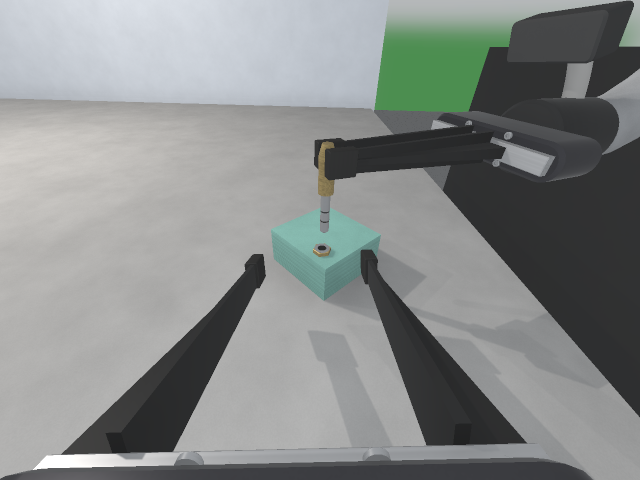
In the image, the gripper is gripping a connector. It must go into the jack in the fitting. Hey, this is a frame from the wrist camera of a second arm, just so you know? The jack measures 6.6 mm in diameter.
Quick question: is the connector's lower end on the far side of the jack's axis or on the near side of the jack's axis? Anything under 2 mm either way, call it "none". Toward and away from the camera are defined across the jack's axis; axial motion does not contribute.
none

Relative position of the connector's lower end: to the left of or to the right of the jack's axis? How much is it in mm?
1 mm right

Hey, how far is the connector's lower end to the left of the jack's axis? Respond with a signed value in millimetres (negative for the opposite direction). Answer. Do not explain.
-1

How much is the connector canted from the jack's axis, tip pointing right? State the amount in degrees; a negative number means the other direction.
0.0

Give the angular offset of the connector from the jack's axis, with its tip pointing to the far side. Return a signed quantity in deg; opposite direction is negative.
0.0
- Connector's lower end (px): (324, 231)
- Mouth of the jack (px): (322, 248)
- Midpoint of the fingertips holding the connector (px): (321, 159)
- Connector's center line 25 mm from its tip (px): (325, 199)
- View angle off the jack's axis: 52.1°
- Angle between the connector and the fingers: 90.0°
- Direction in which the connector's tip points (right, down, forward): [-0.03, 0.81, 0.59]
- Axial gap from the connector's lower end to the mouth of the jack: 15 mm
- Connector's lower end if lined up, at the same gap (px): (322, 231)
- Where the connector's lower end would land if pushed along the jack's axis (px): (323, 247)
